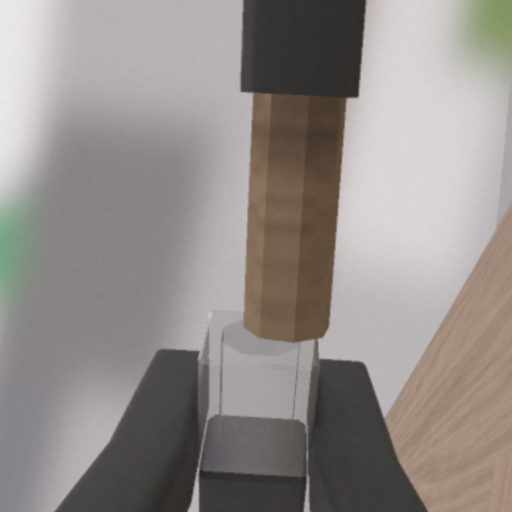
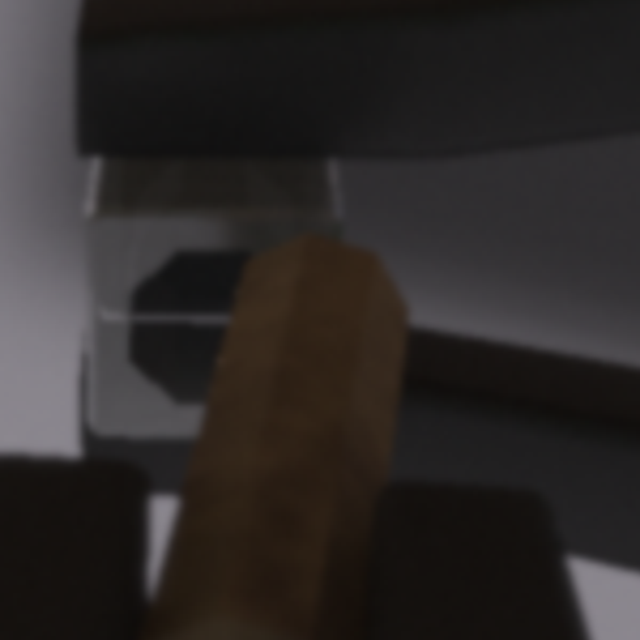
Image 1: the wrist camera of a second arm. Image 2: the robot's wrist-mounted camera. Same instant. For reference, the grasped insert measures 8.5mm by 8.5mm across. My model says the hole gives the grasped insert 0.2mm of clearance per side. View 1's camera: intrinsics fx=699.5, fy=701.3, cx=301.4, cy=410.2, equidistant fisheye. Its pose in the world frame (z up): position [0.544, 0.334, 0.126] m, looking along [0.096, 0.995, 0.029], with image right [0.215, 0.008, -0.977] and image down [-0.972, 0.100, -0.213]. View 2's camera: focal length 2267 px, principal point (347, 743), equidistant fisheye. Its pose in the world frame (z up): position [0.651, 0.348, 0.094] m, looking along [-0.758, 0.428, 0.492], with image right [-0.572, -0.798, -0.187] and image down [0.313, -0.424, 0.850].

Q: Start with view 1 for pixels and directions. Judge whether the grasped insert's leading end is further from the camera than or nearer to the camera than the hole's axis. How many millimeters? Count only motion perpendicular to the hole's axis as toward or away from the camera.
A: nearer, 5.4 mm

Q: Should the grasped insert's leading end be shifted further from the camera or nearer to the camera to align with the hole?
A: further

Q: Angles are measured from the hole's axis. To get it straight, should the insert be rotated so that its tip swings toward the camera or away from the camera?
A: Away from the camera

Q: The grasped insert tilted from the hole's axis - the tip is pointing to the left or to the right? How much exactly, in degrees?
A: right, 1.0°
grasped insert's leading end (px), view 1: (286, 327)
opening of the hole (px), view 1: (261, 336)
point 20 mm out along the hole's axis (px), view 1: (271, 166)
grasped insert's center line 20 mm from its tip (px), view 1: (297, 137)
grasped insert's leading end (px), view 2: (319, 315)
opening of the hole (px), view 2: (212, 328)
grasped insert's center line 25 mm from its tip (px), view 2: (265, 574)
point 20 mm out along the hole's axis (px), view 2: (210, 515)
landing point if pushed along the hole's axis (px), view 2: (316, 282)
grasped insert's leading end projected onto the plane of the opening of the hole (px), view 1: (284, 360)
